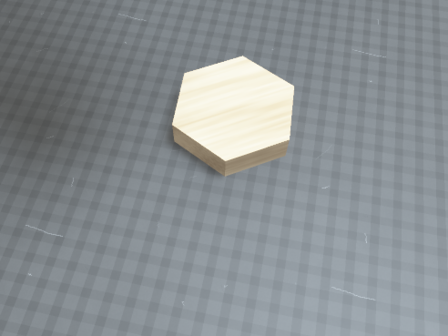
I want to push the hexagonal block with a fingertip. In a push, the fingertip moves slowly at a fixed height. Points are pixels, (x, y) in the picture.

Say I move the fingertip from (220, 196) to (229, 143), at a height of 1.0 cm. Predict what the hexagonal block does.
It slides along with almost no turn.
